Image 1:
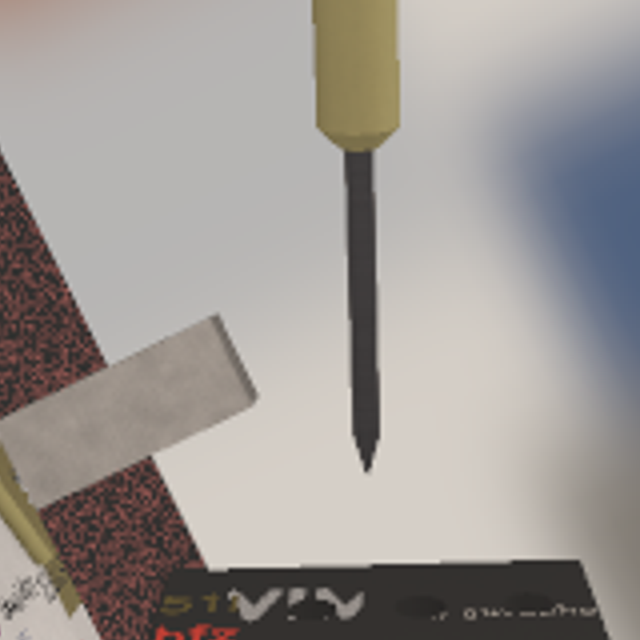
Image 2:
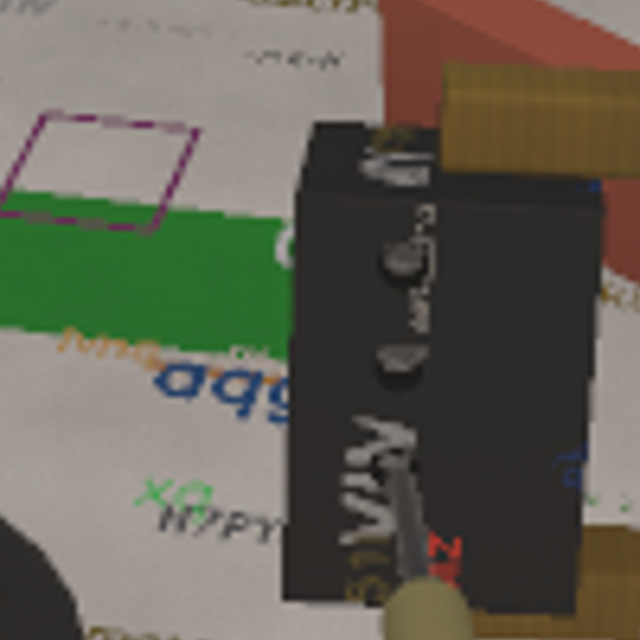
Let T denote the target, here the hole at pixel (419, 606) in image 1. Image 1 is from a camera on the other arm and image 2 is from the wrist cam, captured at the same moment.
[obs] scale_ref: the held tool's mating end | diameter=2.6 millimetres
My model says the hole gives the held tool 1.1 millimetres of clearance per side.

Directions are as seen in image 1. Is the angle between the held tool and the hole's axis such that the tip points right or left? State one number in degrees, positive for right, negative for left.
0
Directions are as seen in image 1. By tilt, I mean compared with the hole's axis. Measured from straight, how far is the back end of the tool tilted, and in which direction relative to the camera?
5°, toward the camera
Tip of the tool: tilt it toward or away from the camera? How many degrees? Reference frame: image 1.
Toward, 5°
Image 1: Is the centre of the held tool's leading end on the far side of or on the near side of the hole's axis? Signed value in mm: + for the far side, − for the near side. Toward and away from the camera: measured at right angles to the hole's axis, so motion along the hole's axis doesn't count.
-0.6
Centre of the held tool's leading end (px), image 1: [367, 472]
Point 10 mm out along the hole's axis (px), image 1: [417, 507]
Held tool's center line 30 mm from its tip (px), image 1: [359, 152]
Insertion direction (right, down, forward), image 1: [0.04, 0.96, 0.26]
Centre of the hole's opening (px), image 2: [398, 368]
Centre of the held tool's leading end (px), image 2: [398, 466]
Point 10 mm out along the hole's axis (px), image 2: [395, 405]
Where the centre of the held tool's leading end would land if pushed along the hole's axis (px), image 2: [402, 413]
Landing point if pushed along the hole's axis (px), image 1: [371, 610]
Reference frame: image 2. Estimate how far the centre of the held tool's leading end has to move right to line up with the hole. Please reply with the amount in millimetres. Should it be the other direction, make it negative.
-0.7
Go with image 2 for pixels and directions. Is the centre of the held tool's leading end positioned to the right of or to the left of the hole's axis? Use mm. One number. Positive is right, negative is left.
0.7
